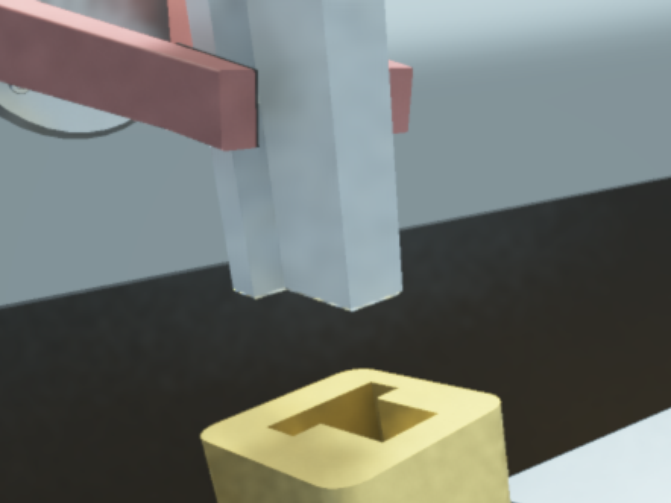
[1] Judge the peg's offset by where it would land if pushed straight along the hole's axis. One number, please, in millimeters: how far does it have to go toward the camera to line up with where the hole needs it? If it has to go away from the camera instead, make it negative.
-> -3.9 mm
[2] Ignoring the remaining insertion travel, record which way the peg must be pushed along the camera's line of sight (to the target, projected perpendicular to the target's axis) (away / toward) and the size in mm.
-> Away, 3.9 mm
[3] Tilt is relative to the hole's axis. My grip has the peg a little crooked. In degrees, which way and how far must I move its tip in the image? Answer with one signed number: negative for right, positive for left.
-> -4°
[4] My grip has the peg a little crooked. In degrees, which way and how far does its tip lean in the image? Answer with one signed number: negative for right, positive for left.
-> 4°
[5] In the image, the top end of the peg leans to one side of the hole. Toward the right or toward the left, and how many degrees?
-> Toward the right, 4°
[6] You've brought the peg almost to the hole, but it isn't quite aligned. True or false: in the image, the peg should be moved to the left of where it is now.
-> False
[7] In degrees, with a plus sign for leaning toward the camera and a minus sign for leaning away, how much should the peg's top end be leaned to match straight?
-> -7°
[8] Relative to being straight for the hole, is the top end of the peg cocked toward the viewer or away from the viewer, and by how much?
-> Toward the viewer, 7°
